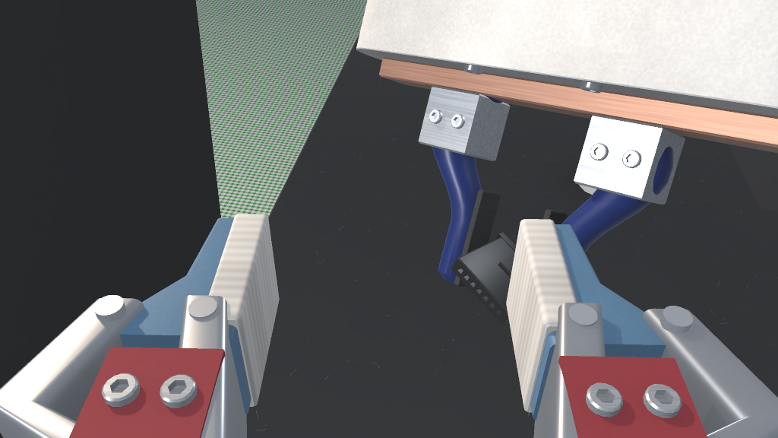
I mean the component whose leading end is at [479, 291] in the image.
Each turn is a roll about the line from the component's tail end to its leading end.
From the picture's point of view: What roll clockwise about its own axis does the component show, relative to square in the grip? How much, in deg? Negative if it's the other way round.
30
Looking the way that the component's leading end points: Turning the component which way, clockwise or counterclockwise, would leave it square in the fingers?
Clockwise
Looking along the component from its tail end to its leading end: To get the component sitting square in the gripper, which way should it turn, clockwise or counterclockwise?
Clockwise
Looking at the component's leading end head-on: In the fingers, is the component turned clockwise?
Yes
